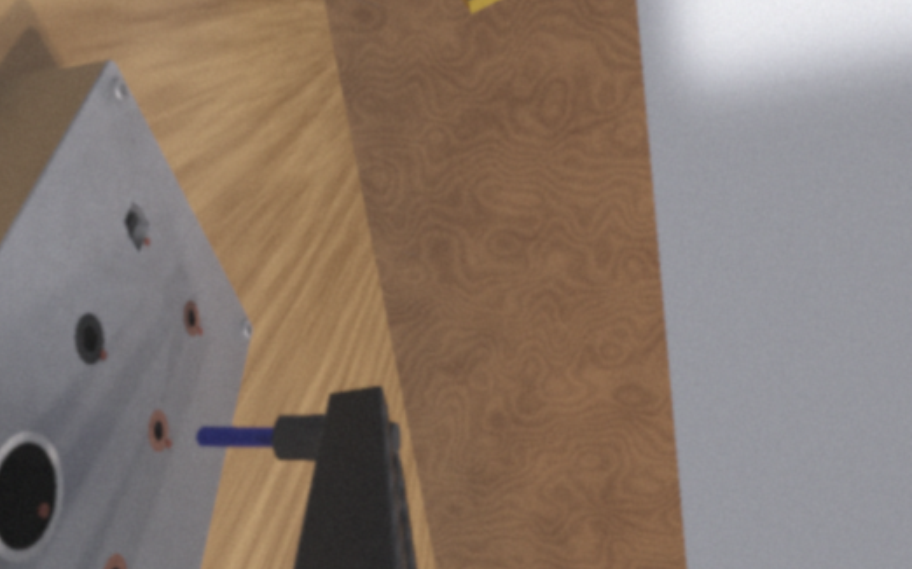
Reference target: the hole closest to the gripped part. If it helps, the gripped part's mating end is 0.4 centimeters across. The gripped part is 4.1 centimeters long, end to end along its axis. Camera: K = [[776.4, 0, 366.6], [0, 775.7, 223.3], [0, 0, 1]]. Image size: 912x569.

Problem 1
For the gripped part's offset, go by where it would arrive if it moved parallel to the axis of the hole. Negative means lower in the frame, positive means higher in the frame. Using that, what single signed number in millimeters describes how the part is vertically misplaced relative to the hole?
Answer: -1.8 mm
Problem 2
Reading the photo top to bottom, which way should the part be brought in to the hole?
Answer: Toward the top
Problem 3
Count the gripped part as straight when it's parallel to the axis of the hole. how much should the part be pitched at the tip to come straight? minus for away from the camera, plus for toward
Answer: +6°
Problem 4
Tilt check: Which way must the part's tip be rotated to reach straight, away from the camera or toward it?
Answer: The tip must be rotated 6° toward the camera.
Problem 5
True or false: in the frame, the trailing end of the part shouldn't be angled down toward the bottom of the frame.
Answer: True
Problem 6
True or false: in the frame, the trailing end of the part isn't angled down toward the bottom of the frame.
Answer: False
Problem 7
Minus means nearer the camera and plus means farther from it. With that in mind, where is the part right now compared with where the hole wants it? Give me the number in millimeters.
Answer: -2.3 mm
